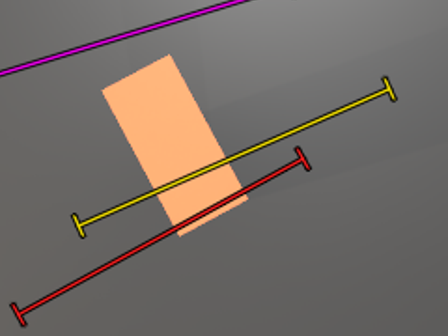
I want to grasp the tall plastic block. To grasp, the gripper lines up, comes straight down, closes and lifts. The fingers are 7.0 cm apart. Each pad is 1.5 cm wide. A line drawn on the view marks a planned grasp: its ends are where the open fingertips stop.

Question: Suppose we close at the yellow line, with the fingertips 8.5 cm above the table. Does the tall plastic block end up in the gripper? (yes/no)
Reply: yes
